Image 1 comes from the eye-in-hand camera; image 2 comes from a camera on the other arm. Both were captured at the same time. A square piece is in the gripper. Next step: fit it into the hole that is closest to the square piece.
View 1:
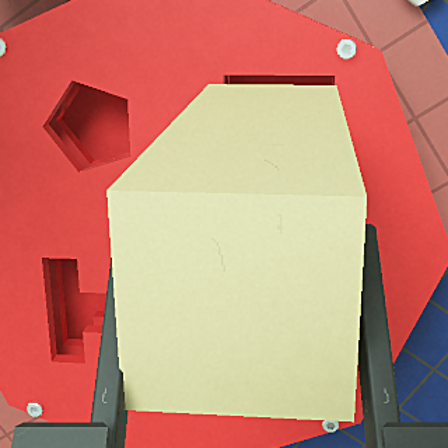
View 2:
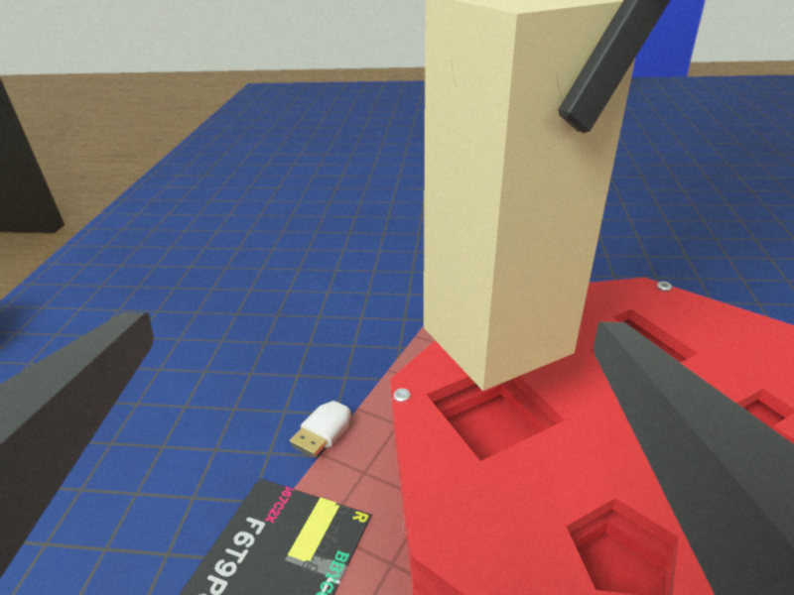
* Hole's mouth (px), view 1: (278, 130)
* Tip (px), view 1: (271, 147)
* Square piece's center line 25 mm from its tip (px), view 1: (266, 167)
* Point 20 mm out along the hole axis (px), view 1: (275, 141)
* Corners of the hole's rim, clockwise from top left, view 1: (223, 74), (335, 75), (331, 184), (224, 182)
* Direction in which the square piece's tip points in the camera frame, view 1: [0.09, -0.31, 0.95]
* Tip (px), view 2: (496, 339)
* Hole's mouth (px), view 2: (493, 406)
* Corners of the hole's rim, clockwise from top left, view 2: (425, 394), (504, 361), (565, 420), (480, 461)
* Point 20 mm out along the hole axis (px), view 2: (496, 370)
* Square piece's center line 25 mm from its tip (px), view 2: (502, 282)
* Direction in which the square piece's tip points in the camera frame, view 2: [0.02, 0.81, 0.58]
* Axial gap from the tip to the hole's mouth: 36.2 mm
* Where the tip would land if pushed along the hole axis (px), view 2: (491, 409)
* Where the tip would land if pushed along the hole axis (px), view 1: (276, 126)
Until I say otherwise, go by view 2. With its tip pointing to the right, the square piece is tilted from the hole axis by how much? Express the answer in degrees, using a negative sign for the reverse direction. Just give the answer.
-1.2
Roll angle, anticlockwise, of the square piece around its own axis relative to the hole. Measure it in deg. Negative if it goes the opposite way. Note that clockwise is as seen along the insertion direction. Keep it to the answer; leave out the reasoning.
0.0
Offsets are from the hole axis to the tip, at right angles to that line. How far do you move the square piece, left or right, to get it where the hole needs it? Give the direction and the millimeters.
0.8 mm right
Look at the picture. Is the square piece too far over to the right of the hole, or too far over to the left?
left
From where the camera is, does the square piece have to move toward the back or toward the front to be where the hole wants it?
back
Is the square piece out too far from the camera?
No
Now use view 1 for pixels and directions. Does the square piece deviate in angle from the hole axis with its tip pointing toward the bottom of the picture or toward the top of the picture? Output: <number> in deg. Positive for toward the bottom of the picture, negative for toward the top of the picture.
-1.5
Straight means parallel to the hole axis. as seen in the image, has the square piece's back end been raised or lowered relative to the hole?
it's been lowered.
